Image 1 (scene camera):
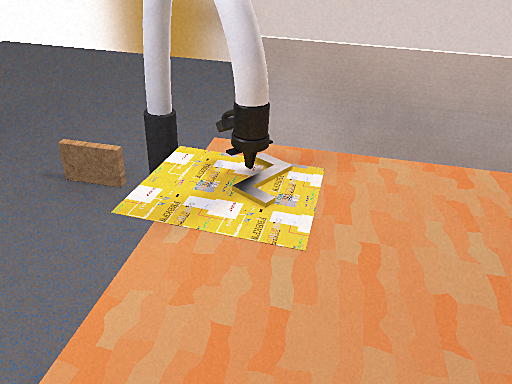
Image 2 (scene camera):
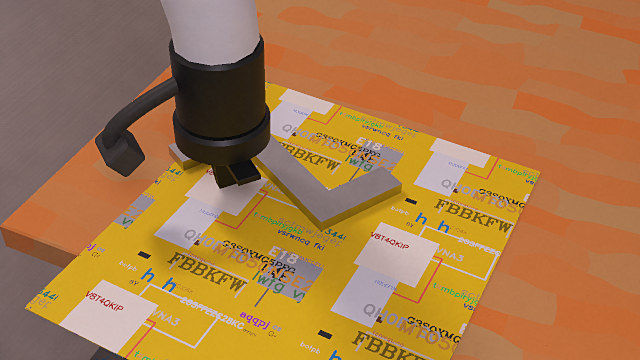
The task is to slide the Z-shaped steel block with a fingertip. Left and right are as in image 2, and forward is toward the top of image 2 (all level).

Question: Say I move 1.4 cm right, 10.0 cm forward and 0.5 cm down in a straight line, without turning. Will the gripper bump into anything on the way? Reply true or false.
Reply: true
